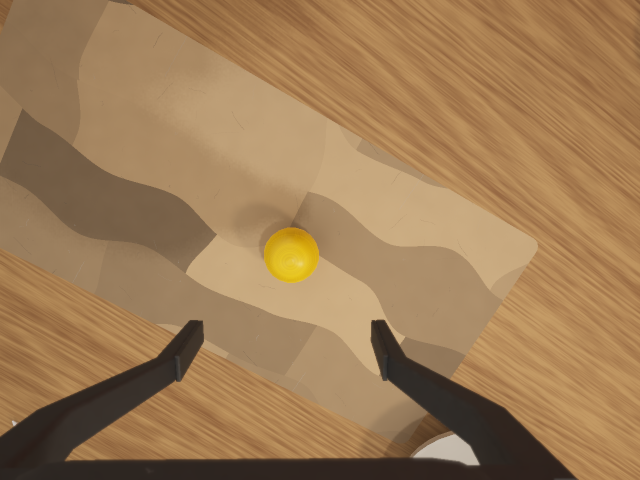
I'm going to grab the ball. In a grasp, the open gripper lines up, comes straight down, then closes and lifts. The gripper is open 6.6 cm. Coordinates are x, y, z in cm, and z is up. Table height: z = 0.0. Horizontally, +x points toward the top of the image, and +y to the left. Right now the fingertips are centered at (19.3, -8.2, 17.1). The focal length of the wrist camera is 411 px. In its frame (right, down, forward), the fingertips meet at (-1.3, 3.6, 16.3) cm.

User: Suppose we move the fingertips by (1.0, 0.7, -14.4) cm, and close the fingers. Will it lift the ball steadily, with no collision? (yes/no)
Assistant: no

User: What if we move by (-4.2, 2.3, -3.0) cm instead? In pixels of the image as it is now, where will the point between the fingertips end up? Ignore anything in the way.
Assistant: (246, 386)

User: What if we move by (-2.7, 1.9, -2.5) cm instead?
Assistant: (251, 362)
